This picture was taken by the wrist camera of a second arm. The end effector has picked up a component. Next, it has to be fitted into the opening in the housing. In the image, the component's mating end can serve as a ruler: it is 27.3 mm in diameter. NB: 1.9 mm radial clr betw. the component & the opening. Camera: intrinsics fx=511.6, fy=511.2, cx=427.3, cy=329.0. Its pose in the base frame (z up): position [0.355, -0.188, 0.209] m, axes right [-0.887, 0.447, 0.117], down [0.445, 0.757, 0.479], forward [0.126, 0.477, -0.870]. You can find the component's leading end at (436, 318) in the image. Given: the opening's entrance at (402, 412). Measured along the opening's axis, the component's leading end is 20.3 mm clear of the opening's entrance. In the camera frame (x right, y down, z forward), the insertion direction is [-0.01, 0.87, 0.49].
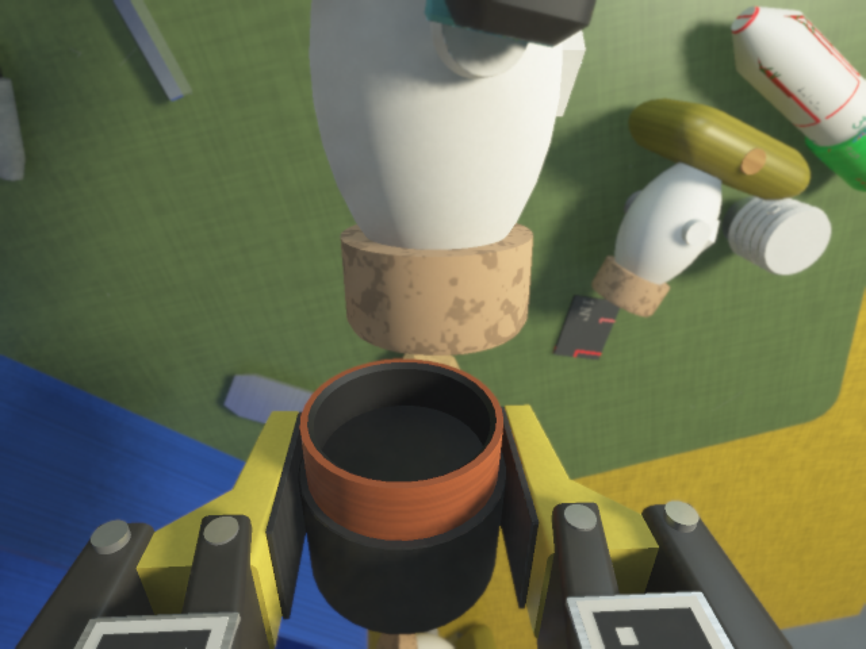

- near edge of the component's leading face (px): (439, 355)
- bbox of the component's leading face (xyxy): [351, 291, 521, 355]
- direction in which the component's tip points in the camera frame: [0.01, 0.92, 0.39]
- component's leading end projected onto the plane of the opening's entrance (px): (433, 422)

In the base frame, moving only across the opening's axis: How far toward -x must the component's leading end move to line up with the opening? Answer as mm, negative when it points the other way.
-4.6

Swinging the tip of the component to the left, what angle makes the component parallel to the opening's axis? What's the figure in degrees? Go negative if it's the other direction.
1

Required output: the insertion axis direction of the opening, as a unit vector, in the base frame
[0.46, 0.89, -0.01]

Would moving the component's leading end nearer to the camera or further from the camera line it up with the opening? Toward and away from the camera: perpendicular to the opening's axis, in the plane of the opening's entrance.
further

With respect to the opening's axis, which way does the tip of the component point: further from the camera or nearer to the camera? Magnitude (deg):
nearer, 6 degrees

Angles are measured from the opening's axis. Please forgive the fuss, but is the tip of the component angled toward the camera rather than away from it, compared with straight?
Yes

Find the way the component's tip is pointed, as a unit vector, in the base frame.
[0.45, 0.89, 0.10]
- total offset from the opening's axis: 6.1 mm
